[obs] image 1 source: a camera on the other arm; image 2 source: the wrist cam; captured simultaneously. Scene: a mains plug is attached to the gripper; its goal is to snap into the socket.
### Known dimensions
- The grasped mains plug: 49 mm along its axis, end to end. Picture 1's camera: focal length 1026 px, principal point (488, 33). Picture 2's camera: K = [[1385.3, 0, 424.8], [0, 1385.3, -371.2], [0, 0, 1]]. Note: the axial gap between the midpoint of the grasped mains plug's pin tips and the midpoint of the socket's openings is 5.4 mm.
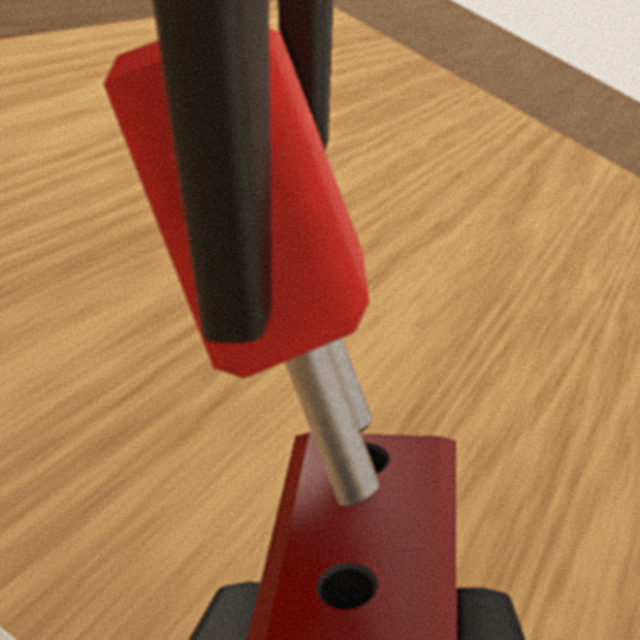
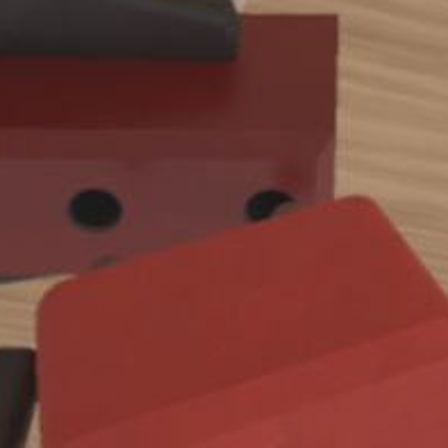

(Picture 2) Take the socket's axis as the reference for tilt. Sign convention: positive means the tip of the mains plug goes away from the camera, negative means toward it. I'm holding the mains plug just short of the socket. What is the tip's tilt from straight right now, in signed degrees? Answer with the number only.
25

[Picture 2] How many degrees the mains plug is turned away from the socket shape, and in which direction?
9° counterclockwise

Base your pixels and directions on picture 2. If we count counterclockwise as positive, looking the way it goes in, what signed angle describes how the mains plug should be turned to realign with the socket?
-9°

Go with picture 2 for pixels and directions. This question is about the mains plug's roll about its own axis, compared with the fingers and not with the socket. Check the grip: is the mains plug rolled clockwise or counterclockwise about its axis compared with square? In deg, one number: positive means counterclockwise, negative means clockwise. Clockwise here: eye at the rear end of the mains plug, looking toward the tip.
+12

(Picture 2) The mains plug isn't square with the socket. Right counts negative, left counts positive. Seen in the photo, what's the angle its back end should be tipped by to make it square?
10°

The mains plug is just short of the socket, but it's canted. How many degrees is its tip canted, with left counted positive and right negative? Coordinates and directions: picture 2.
+10°

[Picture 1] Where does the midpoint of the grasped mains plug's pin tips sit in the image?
(358, 460)

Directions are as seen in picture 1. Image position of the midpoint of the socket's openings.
(356, 517)

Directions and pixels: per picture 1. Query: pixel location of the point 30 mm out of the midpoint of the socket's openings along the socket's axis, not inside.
(364, 264)

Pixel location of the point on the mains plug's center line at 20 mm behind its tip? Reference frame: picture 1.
(292, 289)

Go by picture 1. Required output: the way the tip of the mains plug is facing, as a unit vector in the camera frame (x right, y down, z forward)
[0.35, 0.94, 0.03]

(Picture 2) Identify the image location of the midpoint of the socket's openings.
(183, 211)

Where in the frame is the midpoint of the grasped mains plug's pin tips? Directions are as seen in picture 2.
(199, 248)

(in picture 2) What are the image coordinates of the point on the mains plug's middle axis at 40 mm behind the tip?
(266, 435)

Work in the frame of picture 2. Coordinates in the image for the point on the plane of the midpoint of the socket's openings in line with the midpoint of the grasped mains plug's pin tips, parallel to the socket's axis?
(204, 210)

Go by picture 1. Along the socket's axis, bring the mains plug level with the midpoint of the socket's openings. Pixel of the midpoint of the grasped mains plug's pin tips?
(357, 502)

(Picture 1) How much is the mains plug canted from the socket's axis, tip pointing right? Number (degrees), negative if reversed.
+22

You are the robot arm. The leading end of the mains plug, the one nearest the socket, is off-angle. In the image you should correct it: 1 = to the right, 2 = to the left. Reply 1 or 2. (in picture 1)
2
